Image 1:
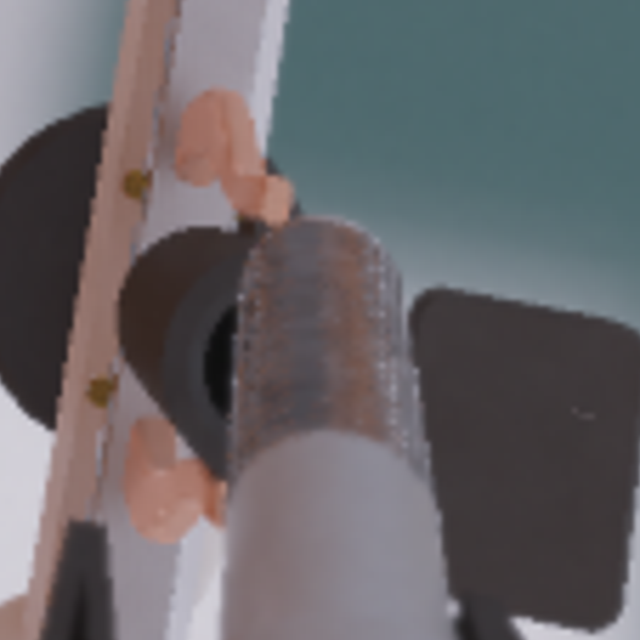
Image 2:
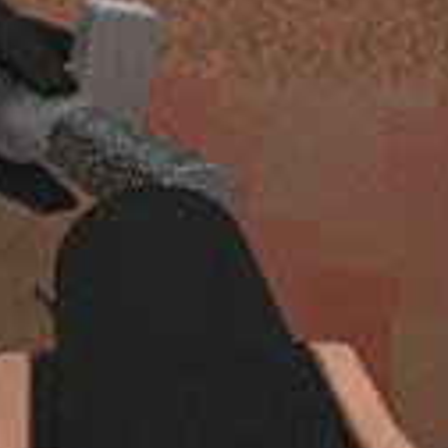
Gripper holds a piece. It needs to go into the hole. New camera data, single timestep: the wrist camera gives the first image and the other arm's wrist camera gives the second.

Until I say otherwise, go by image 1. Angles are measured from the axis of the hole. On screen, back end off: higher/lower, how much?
Lower, 16°
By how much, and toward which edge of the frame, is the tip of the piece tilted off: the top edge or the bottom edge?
16° toward the top edge
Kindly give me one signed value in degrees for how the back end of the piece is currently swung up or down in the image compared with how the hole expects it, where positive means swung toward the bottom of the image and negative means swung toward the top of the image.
+16°
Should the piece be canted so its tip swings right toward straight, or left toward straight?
Left
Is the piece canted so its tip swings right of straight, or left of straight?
Right
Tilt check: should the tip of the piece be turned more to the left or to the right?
left
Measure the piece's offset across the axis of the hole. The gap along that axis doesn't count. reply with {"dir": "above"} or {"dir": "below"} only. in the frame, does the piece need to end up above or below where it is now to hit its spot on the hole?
{"dir": "below"}
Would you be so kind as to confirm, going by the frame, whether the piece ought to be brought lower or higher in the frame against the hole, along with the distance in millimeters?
Lower, 9.9 mm
